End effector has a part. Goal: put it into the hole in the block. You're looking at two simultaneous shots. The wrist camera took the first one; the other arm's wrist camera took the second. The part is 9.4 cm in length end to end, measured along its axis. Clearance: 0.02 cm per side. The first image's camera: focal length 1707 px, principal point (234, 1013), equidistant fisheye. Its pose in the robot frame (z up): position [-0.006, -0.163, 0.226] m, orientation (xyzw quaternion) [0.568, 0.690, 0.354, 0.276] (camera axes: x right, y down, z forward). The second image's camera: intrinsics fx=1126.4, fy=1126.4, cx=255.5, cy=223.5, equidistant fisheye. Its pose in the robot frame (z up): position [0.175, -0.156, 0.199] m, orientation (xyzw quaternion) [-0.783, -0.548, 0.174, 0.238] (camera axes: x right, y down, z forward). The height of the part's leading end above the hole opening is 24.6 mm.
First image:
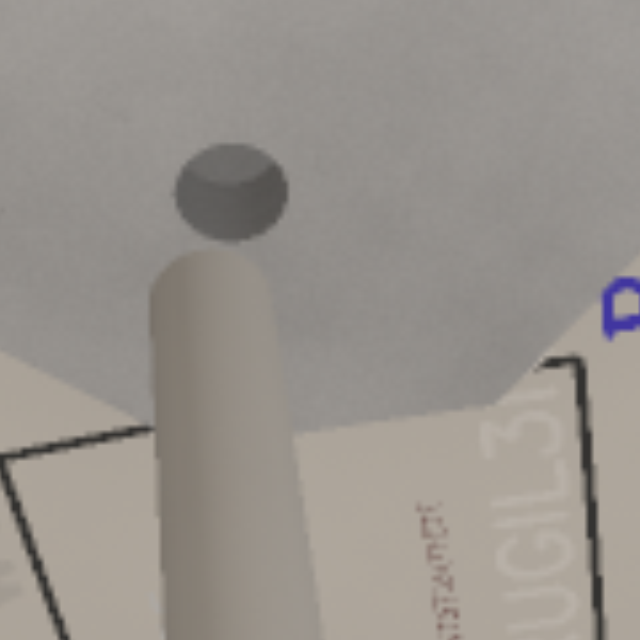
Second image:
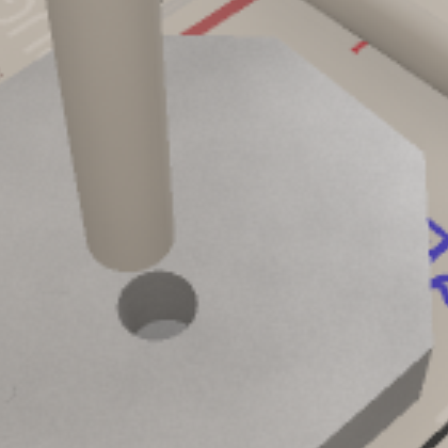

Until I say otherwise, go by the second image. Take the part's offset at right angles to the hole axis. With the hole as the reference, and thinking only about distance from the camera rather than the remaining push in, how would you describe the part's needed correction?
Further from the camera
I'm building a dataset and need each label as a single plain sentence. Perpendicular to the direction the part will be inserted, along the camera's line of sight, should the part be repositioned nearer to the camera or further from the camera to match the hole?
It should be repositioned further from the camera.
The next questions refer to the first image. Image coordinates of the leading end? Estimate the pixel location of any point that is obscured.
(210, 301)
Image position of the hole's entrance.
(231, 193)
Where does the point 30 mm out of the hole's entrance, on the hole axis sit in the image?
(237, 316)
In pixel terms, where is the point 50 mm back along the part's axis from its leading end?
(239, 592)
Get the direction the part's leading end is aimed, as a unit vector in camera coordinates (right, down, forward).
[-0.06, -0.80, 0.59]
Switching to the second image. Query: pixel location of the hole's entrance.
(157, 305)
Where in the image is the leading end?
(130, 234)
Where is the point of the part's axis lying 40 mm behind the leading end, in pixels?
(107, 41)
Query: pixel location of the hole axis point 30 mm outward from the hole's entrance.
(139, 199)
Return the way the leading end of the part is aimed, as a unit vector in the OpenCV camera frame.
[-0.02, 0.58, 0.82]
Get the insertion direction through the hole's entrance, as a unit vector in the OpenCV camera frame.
[0.01, 0.56, 0.83]
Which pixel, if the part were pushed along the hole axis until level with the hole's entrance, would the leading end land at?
(146, 318)
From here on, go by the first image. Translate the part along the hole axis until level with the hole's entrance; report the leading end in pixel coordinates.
(207, 202)
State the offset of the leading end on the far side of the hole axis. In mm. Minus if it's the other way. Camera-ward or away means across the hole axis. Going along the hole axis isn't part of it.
1.1
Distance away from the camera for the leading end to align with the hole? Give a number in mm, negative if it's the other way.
-1.1
